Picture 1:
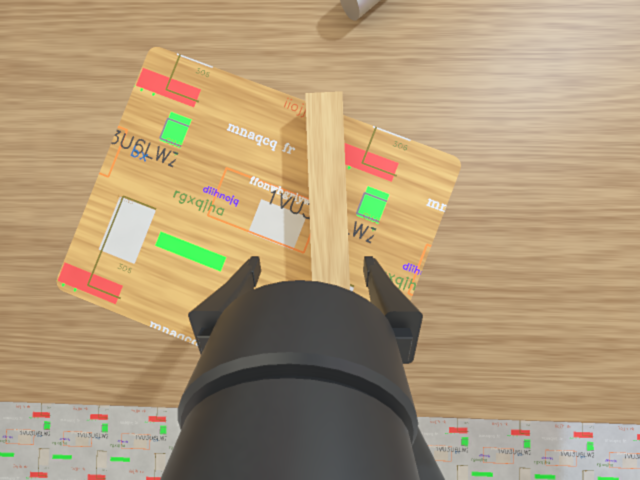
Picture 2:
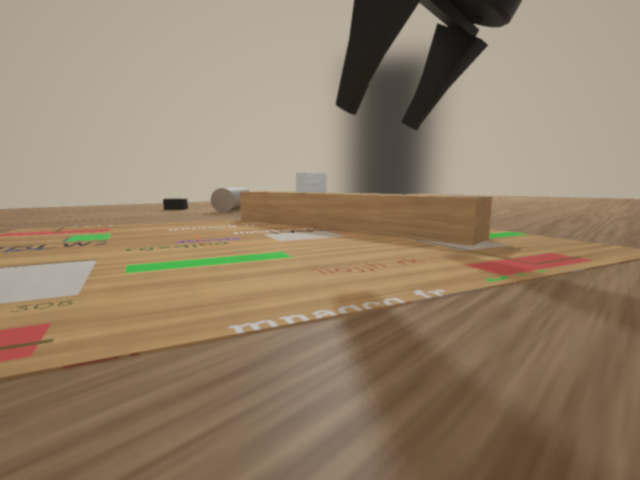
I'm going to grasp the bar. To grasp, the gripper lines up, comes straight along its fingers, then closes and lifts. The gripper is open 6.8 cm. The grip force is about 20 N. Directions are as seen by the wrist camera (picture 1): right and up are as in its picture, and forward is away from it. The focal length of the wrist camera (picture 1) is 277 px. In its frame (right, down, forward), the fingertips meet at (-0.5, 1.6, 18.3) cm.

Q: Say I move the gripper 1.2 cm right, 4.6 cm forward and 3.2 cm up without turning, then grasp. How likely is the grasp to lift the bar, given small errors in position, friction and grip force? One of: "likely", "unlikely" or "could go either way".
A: unlikely

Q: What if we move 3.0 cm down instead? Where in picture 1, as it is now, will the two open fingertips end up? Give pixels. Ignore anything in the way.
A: (260, 308) and (363, 308)

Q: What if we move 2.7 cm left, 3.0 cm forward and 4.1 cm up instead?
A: (234, 207) and (322, 206)

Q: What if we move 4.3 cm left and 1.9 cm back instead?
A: (182, 266) and (296, 266)

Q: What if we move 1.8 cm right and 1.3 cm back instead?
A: (285, 265) and (396, 265)

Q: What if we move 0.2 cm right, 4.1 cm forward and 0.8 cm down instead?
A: (273, 269) and (357, 269)

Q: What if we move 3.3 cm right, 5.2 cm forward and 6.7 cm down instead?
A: (312, 336) and (393, 337)

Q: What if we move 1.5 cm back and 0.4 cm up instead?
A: (255, 259) and (367, 259)

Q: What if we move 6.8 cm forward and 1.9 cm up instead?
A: (276, 236) and (351, 235)
